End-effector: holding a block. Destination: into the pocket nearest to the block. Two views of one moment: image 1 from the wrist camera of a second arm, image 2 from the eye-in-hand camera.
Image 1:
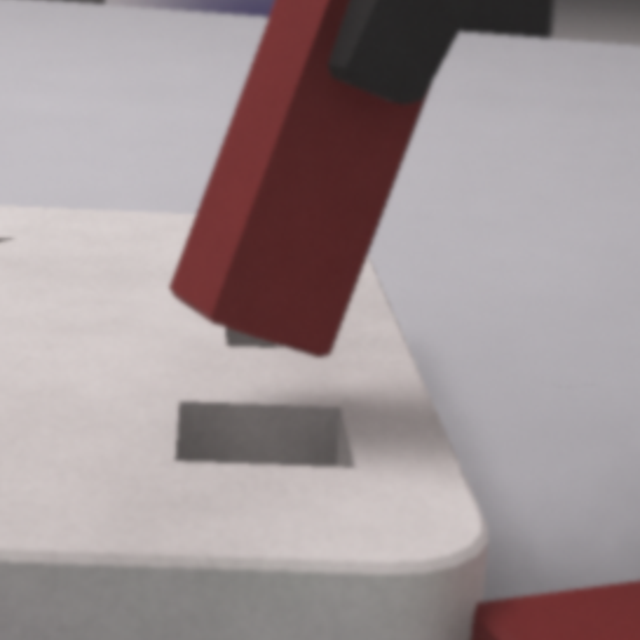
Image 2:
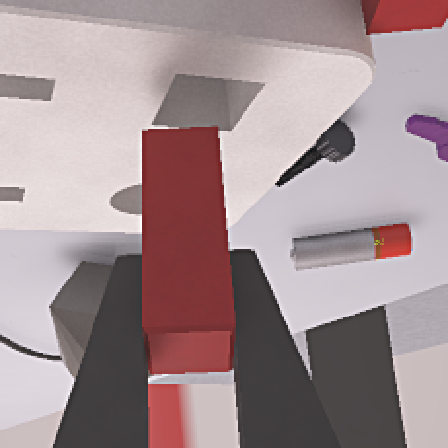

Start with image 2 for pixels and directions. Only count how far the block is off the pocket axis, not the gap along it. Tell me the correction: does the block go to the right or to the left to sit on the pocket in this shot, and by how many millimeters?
To the right, 6.5 millimeters
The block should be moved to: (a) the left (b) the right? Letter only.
b
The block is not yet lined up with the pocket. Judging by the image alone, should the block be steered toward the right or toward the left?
Toward the right
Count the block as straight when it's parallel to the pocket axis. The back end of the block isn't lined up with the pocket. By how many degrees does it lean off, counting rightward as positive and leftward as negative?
-2°
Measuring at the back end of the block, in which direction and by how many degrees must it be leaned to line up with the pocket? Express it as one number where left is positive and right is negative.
-2°
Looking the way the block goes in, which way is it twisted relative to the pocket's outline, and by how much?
Counterclockwise, 18°
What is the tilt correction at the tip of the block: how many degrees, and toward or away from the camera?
20° toward the camera
